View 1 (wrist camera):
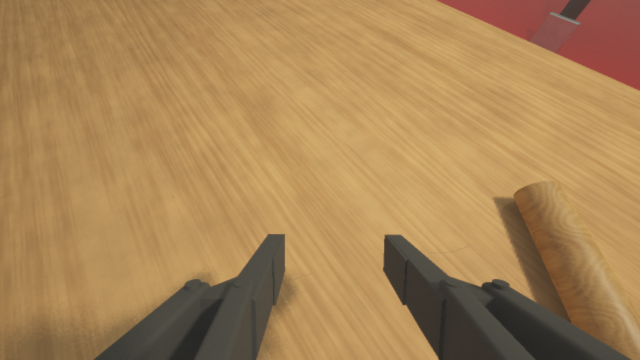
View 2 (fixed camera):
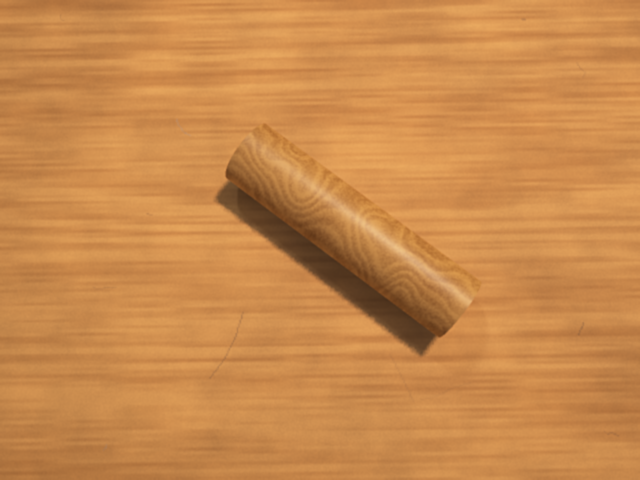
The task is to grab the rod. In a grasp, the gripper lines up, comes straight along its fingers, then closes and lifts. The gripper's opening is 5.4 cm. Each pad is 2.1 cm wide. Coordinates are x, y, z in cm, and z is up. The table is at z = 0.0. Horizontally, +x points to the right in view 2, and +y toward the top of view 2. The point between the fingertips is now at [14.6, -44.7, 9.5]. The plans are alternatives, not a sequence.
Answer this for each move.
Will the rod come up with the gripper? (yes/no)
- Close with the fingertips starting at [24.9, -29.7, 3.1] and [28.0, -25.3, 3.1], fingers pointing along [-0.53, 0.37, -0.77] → yes
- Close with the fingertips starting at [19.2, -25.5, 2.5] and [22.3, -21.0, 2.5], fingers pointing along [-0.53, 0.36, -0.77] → yes
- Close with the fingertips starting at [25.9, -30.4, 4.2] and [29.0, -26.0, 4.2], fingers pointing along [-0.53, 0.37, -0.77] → no
